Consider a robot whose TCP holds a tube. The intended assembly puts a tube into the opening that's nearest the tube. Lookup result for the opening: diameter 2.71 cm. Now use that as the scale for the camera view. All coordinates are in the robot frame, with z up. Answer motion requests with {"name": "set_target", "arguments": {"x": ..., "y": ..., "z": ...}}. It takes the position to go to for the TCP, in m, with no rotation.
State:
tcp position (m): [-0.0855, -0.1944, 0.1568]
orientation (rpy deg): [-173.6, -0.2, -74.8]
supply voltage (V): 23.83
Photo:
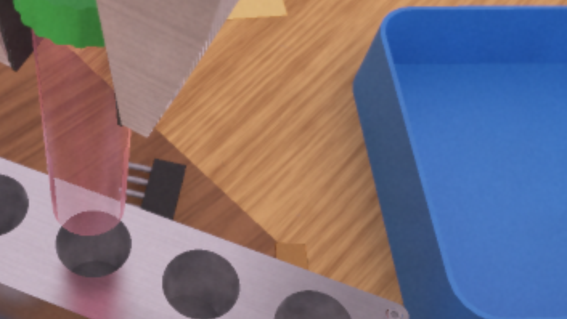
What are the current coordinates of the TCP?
[-0.0855, -0.1944, 0.1568]

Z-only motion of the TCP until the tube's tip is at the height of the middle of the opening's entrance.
{"name": "set_target", "arguments": {"x": -0.0855, "y": -0.1944, "z": 0.1335}}

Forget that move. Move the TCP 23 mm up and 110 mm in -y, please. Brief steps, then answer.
Now at [-0.0855, -0.1944, 0.1568]
Move by [0.0000, -0.1100, 0.0230]
x: -0.0855 + 0.0000 = -0.0855
y: -0.1944 - 0.1100 = -0.3044
z: 0.1568 + 0.0230 = 0.1798
=> {"name": "set_target", "arguments": {"x": -0.0855, "y": -0.3044, "z": 0.1798}}

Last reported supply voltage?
23.83 V
